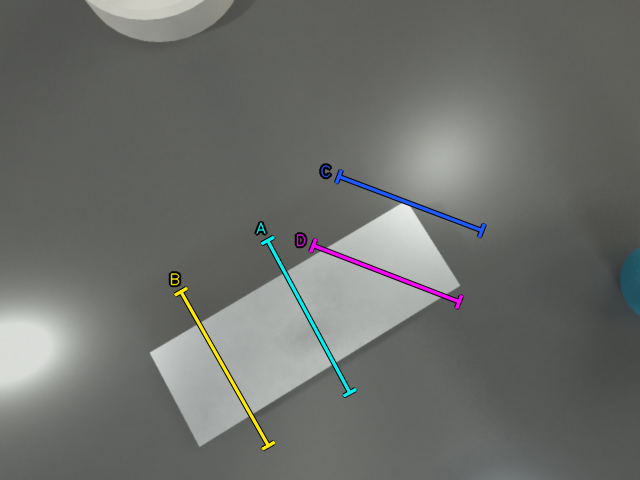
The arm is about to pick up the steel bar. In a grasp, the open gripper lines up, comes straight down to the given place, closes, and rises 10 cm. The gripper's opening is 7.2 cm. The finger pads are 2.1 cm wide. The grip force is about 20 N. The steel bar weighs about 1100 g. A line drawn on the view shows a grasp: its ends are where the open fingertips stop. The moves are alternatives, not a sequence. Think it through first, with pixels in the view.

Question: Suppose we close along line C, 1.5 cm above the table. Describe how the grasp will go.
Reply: Open fingertips: (338, 176) and (481, 230)
Way in: clear.
The fingers overlap it by 1.0 cm from their tips.
They meet a corner or a slope.
That's too steep for friction to hold.
Answer: It slips out as the fingers close.

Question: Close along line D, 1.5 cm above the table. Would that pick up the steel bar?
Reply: Open fingertips: (313, 245) and (459, 301)
Way in: a finger hits the steel bar at (305, 260).
Answer: No.
